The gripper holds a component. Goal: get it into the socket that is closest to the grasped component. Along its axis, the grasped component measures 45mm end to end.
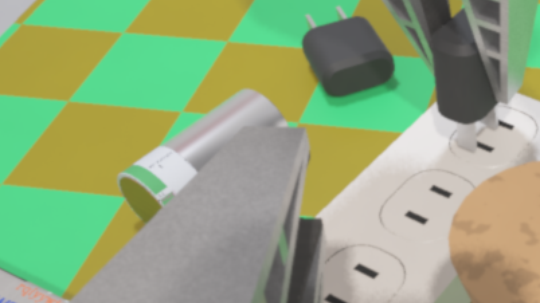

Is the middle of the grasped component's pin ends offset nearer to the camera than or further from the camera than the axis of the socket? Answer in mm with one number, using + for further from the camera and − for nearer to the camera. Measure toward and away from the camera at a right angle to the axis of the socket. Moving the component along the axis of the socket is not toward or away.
-2.5

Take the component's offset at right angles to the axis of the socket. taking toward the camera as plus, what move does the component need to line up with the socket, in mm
-2.5 mm

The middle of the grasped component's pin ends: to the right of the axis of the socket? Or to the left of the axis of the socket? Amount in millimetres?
Left, 5.0 mm

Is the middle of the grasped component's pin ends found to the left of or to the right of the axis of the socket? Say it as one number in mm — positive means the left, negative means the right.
5.0

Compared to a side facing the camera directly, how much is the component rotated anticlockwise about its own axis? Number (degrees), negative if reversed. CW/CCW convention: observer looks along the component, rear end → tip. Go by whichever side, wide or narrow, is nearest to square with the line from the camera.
-35.0

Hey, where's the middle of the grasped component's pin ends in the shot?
[478, 136]

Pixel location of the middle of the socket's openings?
[493, 135]

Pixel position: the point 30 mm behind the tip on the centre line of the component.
[474, 62]

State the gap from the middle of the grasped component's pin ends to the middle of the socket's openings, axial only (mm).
2.0 mm

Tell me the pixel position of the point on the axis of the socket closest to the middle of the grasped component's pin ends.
[493, 130]

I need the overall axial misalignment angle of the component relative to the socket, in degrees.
0.4°
